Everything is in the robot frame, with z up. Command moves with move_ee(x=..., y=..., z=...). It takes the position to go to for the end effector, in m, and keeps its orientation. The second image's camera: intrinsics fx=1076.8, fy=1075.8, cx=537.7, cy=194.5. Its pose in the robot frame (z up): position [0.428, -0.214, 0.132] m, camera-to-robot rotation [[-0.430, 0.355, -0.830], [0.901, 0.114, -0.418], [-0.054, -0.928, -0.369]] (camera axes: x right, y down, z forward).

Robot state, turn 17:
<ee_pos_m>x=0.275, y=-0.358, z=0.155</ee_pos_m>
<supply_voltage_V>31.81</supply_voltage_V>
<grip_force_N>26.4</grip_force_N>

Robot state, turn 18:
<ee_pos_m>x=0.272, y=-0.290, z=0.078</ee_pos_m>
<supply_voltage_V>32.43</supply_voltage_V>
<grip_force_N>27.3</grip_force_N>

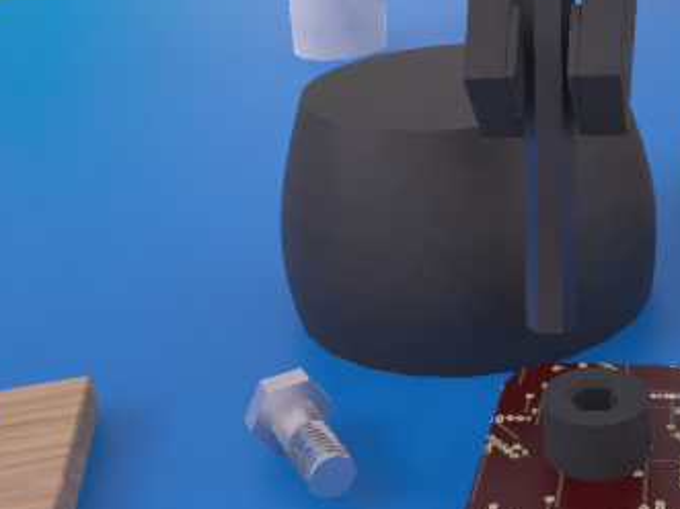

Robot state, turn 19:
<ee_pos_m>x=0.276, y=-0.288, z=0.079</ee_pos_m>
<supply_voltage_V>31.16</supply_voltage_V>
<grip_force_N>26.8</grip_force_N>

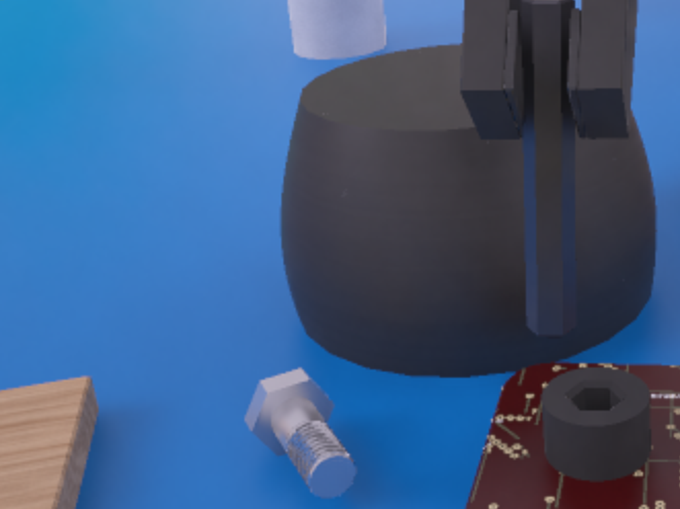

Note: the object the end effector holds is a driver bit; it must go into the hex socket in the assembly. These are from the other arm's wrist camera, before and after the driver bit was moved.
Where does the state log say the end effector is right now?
x=0.276, y=-0.288, z=0.079

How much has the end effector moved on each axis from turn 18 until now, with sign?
x=0.004, y=0.002, z=0.001

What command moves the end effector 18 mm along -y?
move_ee(x=0.276, y=-0.306, z=0.079)
